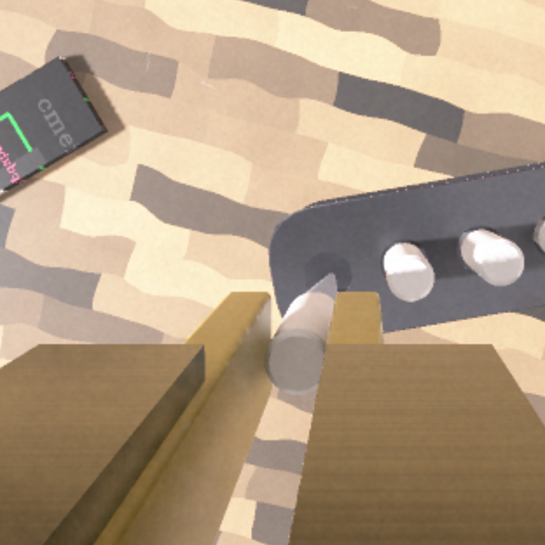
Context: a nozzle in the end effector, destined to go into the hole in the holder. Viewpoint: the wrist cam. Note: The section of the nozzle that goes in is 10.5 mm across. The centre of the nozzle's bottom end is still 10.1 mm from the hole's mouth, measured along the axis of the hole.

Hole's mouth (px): (327, 275)
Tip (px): (331, 277)
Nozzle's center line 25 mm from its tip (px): (324, 293)
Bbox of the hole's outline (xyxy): [304, 252, 351, 299]
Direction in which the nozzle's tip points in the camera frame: [0.02, -0.14, 0.99]
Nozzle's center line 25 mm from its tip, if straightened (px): (327, 290)
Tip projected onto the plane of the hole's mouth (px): (332, 272)

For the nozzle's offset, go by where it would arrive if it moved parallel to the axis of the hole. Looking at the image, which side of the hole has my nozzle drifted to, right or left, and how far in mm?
Right, 1.4 mm

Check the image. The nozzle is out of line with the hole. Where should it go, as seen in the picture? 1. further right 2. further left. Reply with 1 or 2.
2

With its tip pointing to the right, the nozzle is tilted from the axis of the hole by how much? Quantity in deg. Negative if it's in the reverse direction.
1

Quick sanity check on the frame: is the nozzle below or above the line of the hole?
Above

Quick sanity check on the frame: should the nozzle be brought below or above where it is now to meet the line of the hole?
Below

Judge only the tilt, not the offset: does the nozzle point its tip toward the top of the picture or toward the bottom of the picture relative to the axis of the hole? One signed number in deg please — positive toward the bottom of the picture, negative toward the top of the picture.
-2

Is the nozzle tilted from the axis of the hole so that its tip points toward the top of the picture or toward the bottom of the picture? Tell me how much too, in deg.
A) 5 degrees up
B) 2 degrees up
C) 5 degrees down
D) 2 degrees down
B
